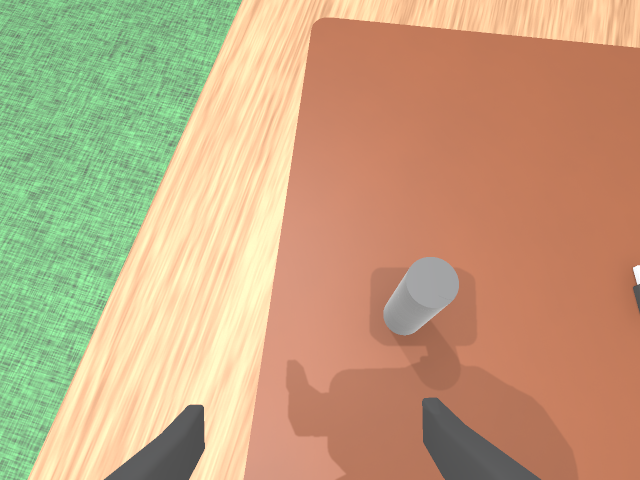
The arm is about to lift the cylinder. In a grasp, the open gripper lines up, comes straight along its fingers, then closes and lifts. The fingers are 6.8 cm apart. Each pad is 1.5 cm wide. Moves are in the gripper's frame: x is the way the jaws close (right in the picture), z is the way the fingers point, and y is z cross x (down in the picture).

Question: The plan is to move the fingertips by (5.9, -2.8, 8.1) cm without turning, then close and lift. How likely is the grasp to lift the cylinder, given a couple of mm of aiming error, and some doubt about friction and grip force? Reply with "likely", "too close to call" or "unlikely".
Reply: likely

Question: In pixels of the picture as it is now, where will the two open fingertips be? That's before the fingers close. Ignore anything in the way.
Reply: (364, 300) and (505, 296)
